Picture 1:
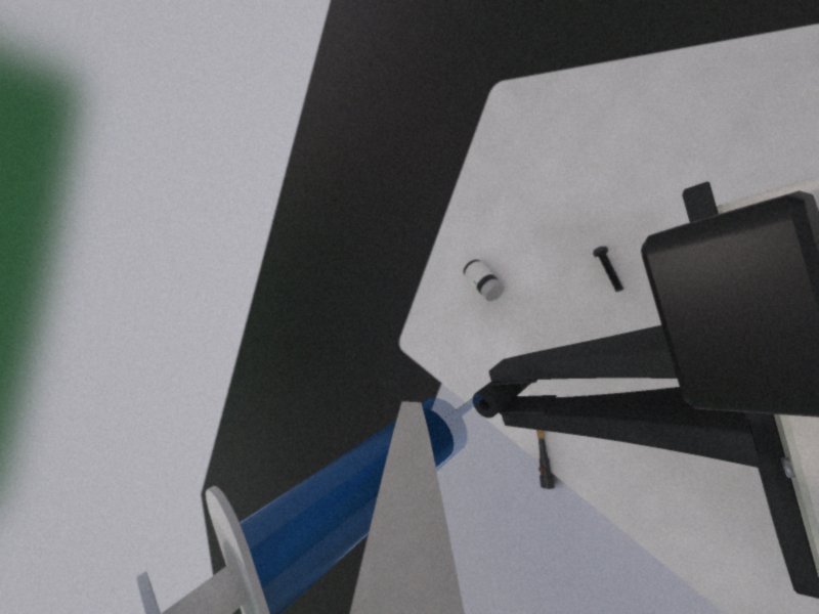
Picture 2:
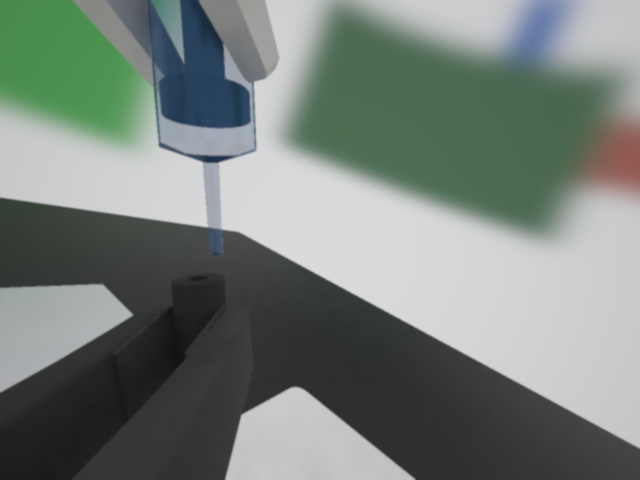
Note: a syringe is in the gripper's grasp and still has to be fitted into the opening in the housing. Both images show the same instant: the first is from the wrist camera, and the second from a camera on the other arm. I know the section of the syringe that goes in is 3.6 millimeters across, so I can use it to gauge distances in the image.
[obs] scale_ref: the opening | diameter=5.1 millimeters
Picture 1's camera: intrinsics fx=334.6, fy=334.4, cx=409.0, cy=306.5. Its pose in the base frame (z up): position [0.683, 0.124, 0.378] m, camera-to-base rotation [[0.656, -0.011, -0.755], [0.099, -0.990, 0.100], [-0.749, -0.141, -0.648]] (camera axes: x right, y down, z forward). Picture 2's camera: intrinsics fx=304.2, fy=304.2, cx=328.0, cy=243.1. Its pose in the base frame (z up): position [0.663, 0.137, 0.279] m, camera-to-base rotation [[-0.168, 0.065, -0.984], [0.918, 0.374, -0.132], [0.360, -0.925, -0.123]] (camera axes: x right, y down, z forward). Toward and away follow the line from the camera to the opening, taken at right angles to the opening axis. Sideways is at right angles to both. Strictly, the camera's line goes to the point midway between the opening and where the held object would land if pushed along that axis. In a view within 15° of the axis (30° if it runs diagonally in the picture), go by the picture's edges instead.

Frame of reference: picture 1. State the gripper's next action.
Shift the syringe 3.7 mm down in the image and 7.2 mm farther from the camera. Then guide it straight in.
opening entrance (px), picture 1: (484, 404)
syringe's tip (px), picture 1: (479, 397)
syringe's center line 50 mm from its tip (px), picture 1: (395, 461)
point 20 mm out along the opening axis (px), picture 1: (458, 425)
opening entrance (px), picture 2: (198, 278)
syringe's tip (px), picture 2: (216, 253)
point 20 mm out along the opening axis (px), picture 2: (193, 200)
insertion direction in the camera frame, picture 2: [0.01, 0.99, 0.14]
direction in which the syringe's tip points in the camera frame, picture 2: [0.01, 0.99, 0.14]
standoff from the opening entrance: 7.1 mm
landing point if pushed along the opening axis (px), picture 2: (218, 282)
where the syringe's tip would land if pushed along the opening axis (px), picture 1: (488, 390)
